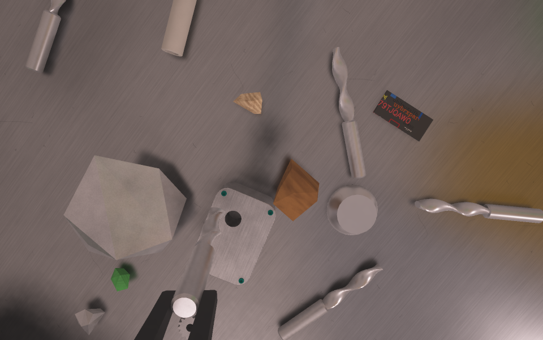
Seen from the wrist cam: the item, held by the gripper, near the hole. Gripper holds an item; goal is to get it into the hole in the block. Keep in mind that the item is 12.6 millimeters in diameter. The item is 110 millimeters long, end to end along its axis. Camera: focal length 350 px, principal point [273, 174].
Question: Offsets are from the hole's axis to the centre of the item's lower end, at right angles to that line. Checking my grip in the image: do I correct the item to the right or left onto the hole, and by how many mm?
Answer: Right, 8.9 mm
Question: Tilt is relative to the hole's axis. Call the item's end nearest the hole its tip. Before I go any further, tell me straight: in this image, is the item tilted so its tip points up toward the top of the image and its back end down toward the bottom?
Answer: Yes
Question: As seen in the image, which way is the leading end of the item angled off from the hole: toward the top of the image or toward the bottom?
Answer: top
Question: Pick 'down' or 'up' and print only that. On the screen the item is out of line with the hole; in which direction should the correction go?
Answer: down
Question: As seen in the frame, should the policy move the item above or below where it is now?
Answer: Below
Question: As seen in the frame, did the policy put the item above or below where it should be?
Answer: Above
